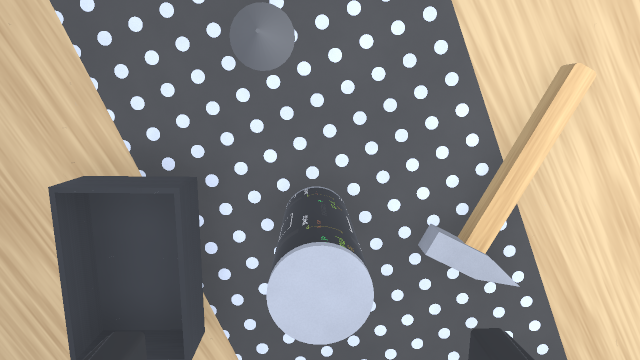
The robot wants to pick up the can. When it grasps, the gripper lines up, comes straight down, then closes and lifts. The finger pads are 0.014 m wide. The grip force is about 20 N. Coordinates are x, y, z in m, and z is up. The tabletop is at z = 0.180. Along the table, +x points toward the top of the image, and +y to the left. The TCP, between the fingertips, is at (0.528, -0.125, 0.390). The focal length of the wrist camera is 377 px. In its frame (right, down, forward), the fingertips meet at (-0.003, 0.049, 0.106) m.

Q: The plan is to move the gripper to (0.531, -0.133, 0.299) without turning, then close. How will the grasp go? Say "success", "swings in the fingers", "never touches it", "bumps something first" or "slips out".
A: slips out

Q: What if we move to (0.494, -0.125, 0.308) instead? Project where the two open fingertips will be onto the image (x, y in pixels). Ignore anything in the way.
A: (221, 311) and (397, 310)

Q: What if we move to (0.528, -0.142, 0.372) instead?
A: (222, 318) and (492, 316)

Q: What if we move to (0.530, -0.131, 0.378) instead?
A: (181, 325) and (468, 322)

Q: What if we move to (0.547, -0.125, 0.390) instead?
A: (141, 296) and (473, 294)

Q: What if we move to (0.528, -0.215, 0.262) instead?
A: (381, 218) and (525, 218)
